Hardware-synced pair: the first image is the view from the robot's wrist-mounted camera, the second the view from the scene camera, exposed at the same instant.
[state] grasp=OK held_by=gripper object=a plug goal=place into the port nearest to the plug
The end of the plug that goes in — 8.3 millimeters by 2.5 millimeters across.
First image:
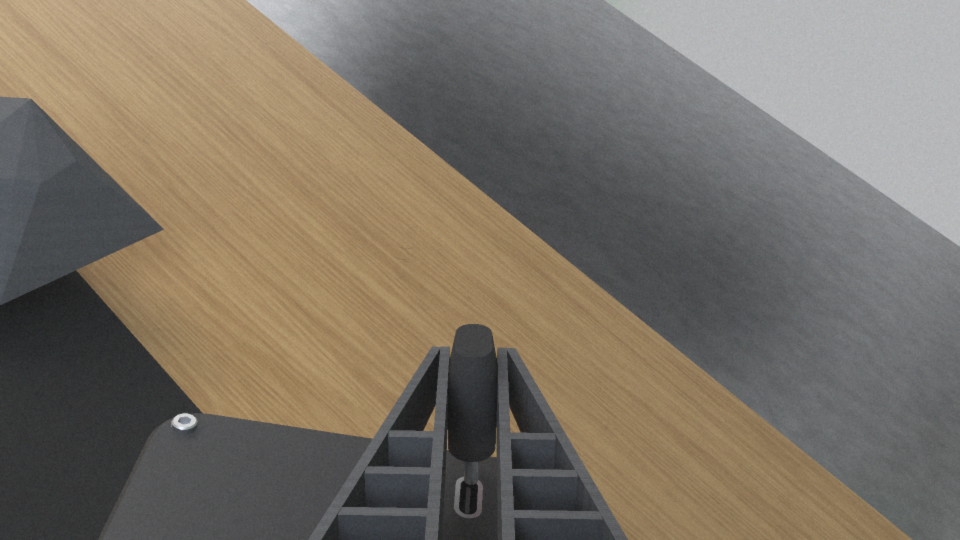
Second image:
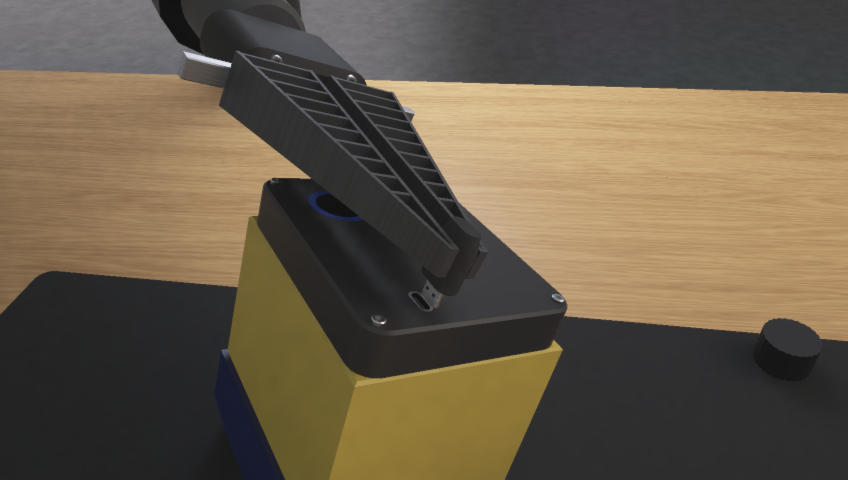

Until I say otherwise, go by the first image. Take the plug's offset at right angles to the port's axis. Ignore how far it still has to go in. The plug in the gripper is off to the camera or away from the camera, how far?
Away from the camera, 3.6 mm.
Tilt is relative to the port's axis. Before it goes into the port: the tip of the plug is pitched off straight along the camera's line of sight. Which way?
Toward the lens
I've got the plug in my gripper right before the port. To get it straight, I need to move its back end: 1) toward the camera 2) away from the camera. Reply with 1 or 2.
1
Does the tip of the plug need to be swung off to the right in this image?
No.
